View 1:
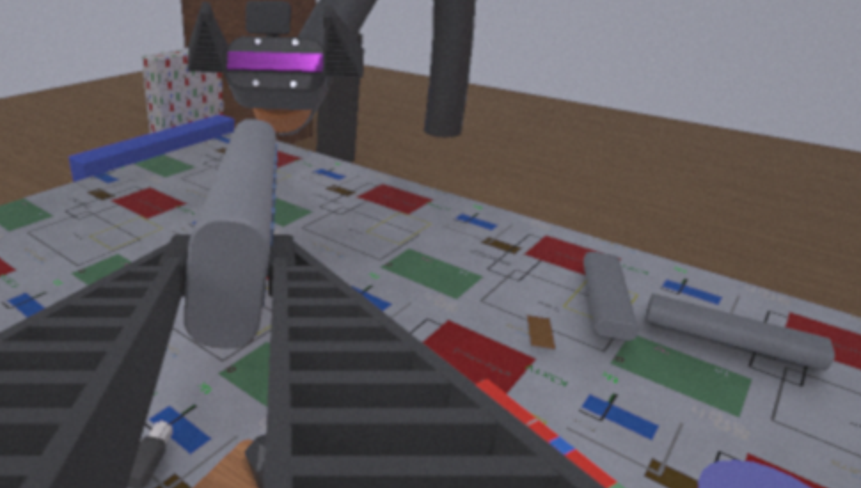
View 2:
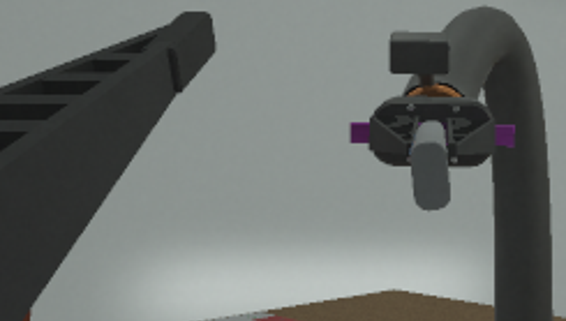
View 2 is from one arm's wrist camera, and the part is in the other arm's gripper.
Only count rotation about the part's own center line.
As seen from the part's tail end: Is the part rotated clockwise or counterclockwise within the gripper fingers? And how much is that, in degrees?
clockwise, 7 deg
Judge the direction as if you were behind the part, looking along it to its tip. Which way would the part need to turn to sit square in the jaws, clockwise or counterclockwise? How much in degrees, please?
counterclockwise, 7 deg
